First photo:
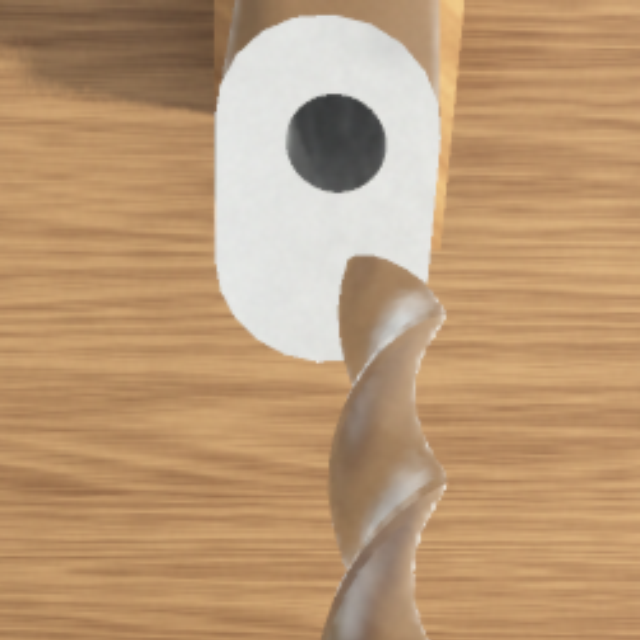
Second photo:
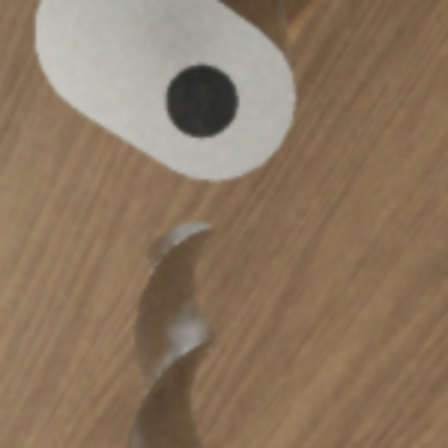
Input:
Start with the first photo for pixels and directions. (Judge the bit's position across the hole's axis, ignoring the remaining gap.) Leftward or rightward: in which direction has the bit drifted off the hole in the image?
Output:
Rightward

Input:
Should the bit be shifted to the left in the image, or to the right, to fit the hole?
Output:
It should be shifted to the left.

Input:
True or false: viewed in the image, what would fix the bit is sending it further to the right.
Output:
False
